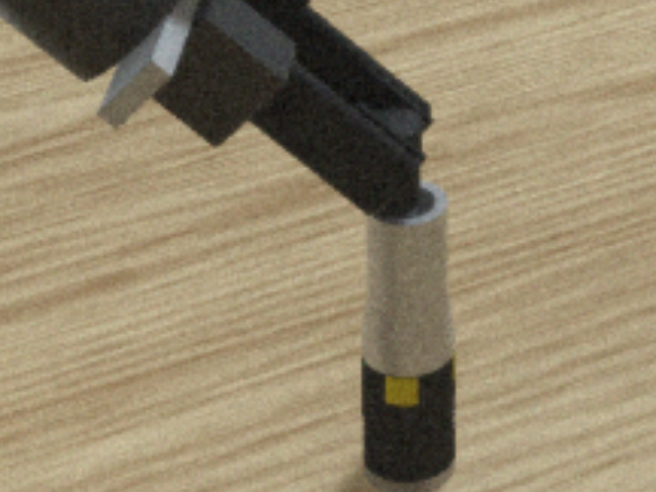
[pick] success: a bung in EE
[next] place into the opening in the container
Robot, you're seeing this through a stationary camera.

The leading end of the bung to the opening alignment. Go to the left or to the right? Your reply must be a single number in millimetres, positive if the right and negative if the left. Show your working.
Tip at (393,201), opening at (406,202)
Gap along the axis ≈ 0.2 mm
Pushed straight in, it lands at (393,202)
Its miss has a component of 12.7 px to the left
Scale that way ≈ 4.17 px/mm
Offset = 12.7 / 4.17 = 3.0 mm
So: 3.0

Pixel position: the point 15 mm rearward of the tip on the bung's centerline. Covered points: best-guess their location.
(393,148)

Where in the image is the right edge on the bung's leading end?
(418,200)

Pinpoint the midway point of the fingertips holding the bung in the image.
(404,163)

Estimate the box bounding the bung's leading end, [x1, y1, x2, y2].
[368, 187, 418, 215]

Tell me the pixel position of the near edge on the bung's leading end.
(393,215)

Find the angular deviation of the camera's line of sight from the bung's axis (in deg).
56°

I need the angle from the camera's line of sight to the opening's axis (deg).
56°

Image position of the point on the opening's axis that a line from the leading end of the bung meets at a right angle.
(406,201)

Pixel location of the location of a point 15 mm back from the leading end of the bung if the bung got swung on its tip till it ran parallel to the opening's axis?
(393,148)
